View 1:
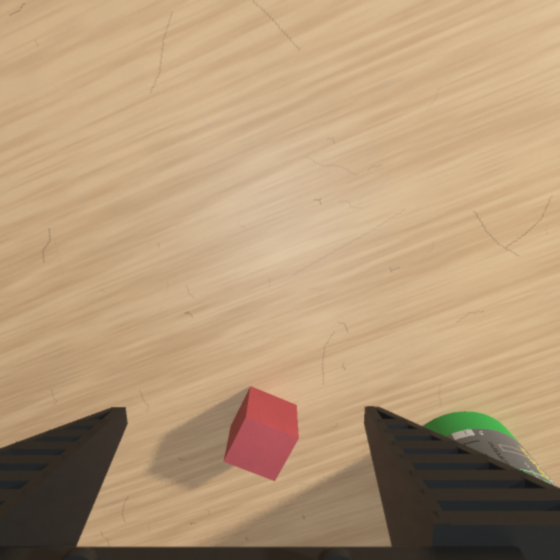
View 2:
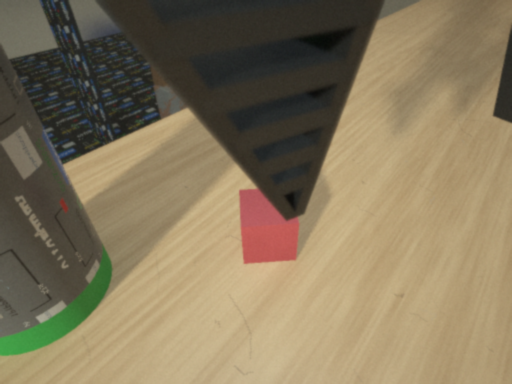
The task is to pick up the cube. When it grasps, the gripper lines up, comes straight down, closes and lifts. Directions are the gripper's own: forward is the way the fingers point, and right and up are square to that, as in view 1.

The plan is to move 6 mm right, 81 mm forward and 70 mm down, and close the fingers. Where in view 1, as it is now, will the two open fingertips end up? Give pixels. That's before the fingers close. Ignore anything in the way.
[212, 436] and [335, 436]

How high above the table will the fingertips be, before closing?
13 mm

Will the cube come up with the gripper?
Yes
